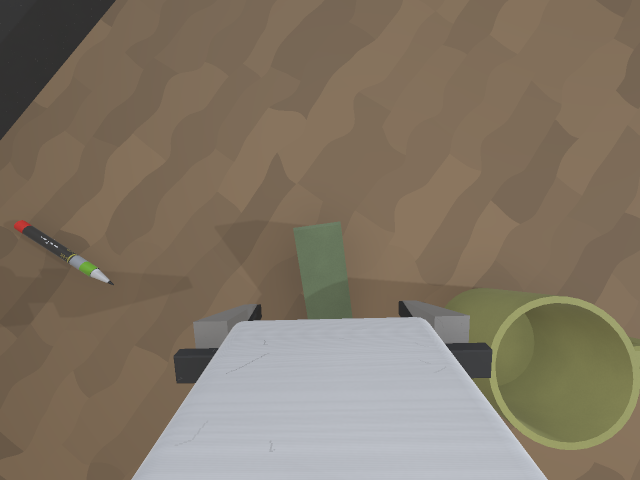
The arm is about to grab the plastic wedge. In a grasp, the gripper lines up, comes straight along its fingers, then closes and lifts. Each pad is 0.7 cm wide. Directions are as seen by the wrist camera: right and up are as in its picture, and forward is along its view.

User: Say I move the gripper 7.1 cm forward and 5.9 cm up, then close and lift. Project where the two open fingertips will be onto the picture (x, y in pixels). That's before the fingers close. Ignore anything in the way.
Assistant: [278, 209] and [373, 206]

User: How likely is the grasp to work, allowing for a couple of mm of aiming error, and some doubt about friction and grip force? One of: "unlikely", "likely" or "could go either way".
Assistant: could go either way
